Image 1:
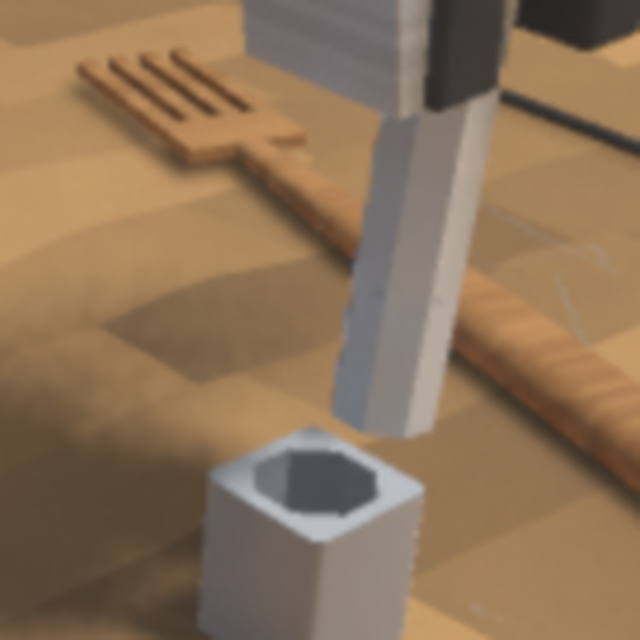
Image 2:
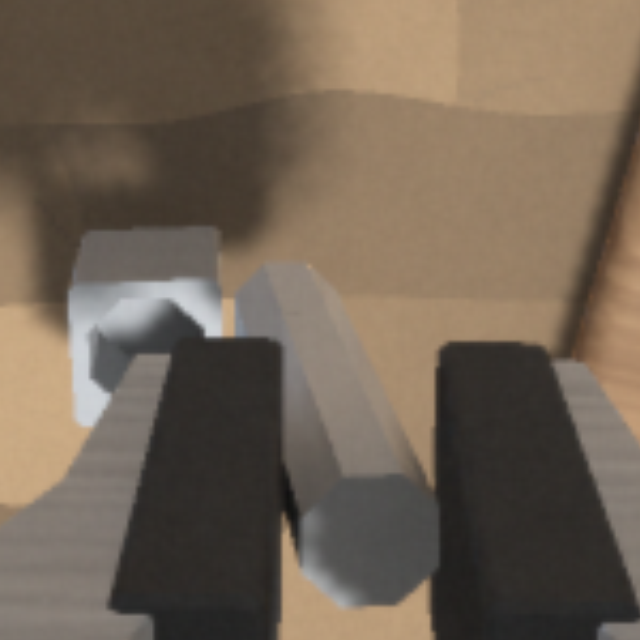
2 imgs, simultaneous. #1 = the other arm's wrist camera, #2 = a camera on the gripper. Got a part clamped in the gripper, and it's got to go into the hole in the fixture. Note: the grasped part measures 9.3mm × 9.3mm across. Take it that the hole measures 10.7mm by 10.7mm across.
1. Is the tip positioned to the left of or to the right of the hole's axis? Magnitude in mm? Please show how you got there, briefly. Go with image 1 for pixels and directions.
Tip at (381, 413), hole at (316, 481)
Gap along the axis ≈ 0.5 mm
Pushed straight in, it lands at (380, 418)
Its miss has a component of 56.8 px to the right
Scale that way ≈ 11.22 px/mm
Offset = 56.8 / 11.22 = 5.1 mm
Final answer: Right, 5.1 mm
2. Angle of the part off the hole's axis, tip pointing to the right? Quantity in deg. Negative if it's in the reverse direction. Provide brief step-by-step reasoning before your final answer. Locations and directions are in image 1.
Tip at (381, 413)
20 mm back along its center line: (418, 210)
If it were straight, that would be at (406, 214)
The difference has a component of 12.1 px to the right
At about 11.6 px/mm, that's 12.1 / 11.6 = 1.0 mm
Its tail end leans asin(1.0 / 20) = 3° that way, so its tip points to the left
Final answer: -3
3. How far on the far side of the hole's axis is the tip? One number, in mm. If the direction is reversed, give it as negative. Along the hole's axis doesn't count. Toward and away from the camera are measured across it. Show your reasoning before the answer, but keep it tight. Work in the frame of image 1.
Image 1: tip at (381, 413), hole at (316, 481)
Image 2: tip at (284, 310), hole at (147, 353)
Let g be the gap along the axis, d the offset away from image 1's camera, and s the offset to the right in image 1
s ≈ 5.1 mm
In image 1 it looks 6.9 mm out along the axis: 0.85 g + 0.53 d - 0.01 s = 6.9
In image 2 it looks -5.0 mm out along the axis: 0.37 g - 0.68 d + 0.63 s = -5.0
Solving: g = 0.5 mm, d = 12.3 mm
Final answer: 12.3
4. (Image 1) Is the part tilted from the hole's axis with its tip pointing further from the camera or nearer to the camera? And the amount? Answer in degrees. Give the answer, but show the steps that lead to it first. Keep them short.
Tip at (381, 413)
20 mm back along its center line: (418, 210)
If it were straight, that would be at (406, 214)
The difference has a component of 6.1 px further from the camera
At about 4.66 px/mm, that's 6.1 / 4.66 = 1.3 mm
Its tail end leans asin(1.3 / 20) = 4° that way, so its tip points nearer to the camera
Final answer: Nearer, 4°
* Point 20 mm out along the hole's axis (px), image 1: (338, 275)
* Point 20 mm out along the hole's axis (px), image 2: (137, 447)
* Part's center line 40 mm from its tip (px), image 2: (361, 513)
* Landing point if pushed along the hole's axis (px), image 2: (284, 308)
